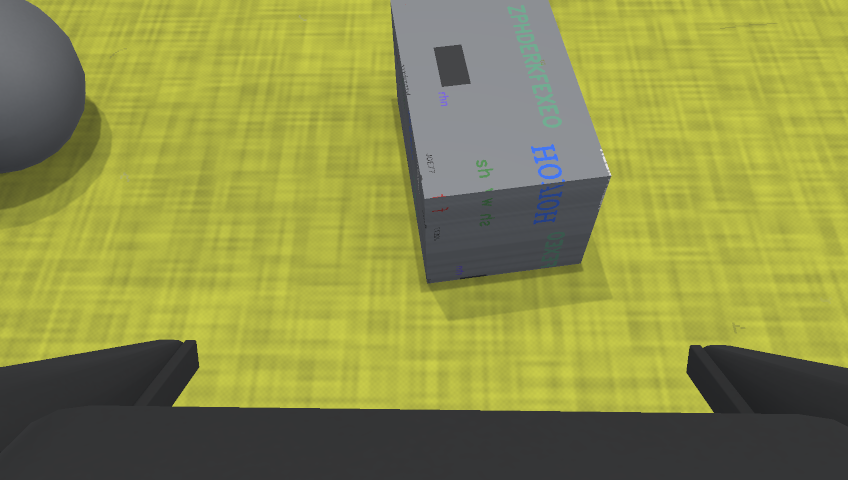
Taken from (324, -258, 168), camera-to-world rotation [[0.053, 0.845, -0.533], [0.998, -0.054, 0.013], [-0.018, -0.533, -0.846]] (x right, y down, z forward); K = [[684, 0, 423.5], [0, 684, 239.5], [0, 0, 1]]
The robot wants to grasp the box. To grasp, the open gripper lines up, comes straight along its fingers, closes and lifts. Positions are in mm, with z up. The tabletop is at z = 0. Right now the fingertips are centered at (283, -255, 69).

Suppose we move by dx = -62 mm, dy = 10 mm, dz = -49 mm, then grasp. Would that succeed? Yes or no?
Yes
